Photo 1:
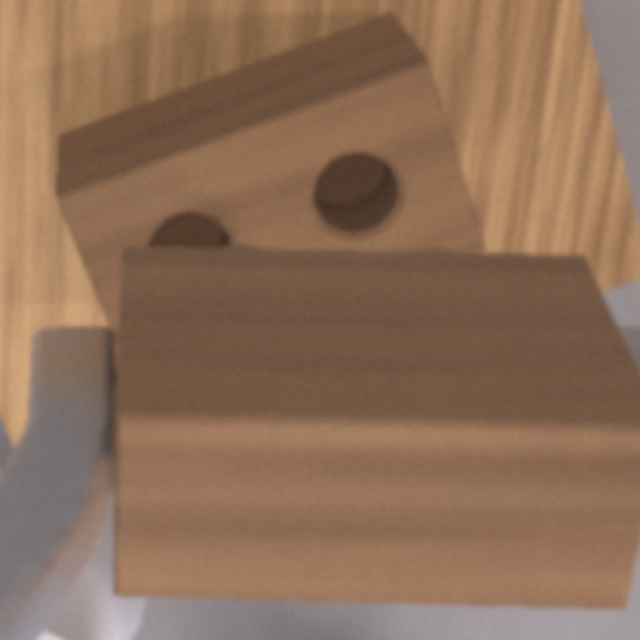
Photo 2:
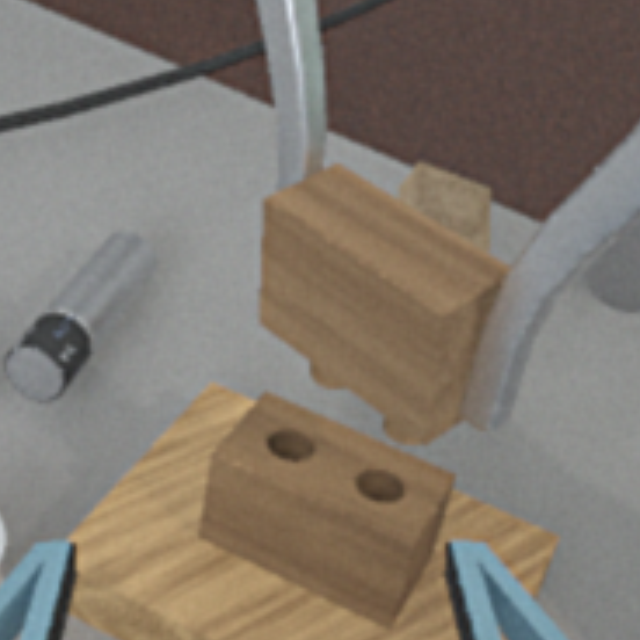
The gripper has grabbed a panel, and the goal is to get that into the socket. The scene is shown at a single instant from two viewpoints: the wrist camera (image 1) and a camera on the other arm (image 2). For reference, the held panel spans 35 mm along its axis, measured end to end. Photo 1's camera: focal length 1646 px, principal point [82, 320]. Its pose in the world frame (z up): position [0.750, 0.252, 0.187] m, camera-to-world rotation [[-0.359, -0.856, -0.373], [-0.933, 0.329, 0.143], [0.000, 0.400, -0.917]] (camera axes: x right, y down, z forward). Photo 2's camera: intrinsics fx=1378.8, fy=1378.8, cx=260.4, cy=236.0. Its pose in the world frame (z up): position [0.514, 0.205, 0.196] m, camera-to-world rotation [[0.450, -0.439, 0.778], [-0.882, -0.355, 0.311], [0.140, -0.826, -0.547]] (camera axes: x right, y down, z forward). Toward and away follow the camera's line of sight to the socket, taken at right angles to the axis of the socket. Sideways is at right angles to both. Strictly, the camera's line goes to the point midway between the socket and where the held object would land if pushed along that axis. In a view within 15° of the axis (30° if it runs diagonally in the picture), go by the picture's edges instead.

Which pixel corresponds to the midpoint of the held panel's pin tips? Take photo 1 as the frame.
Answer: [334, 283]
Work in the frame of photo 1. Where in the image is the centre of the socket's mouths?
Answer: [273, 224]
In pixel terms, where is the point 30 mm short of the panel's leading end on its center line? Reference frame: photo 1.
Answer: [370, 475]
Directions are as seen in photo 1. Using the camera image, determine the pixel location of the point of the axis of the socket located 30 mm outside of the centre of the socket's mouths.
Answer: [311, 349]
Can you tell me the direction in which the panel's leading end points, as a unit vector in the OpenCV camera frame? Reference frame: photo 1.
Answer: [0.04, -0.50, 0.87]
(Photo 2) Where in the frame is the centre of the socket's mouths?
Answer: [335, 462]
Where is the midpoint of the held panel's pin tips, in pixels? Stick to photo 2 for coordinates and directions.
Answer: [369, 402]
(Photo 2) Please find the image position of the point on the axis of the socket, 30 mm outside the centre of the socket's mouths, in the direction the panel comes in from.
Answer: [366, 327]
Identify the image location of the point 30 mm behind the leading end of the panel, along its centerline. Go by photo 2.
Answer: [383, 259]
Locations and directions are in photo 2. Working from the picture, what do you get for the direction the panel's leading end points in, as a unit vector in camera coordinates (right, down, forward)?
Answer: [-0.03, 0.81, 0.59]
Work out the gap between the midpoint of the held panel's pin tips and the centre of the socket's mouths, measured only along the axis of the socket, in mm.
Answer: 16.5 mm
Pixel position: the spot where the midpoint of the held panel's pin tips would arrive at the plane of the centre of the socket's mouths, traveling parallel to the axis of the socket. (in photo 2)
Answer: [352, 474]
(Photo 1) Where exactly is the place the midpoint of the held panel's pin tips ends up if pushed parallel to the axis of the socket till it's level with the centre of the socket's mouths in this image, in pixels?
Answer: [311, 220]
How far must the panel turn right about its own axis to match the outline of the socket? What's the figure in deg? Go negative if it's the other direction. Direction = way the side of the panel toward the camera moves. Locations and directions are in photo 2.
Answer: 21
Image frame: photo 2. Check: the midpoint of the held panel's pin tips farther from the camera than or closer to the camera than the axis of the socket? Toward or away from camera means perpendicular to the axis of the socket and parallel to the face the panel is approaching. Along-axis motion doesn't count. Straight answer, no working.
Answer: Closer
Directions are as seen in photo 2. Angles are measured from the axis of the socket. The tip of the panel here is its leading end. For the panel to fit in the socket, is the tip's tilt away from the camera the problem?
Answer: Yes
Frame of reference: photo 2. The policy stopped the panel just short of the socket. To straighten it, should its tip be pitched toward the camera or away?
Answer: Its tip should be pitched toward the camera.
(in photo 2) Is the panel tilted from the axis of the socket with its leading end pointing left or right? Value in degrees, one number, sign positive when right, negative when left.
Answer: 6
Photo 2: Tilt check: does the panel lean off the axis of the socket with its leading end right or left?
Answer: Right
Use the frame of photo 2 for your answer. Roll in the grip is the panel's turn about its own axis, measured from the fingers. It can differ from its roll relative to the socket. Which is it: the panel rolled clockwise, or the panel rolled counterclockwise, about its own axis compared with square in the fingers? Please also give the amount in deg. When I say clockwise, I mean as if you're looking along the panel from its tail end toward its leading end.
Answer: 0°
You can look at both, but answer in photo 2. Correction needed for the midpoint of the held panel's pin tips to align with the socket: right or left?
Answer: Left
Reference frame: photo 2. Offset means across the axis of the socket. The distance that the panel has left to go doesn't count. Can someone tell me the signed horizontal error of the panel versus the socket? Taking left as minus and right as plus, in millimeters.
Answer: +3.3 mm
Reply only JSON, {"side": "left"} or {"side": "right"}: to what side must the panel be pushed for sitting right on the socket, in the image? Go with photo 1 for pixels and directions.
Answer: {"side": "left"}
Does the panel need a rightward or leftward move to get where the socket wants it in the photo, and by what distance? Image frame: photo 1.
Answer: Leftward, 3.7 mm
